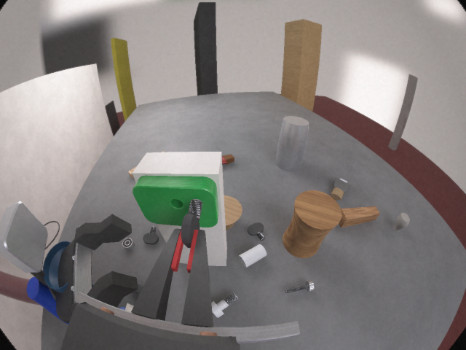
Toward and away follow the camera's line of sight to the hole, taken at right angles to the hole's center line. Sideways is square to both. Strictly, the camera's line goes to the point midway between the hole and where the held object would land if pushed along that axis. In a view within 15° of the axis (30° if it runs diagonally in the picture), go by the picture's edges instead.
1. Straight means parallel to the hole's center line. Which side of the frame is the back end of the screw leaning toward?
Right
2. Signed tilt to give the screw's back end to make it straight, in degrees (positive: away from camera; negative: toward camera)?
-14°
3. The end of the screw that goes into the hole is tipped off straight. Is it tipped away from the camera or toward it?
toward
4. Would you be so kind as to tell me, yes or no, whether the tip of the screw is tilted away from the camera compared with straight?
No
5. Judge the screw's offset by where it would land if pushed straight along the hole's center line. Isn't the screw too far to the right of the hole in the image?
Yes
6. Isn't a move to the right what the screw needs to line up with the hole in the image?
No
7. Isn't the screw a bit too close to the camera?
Yes
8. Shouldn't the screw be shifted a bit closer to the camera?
No
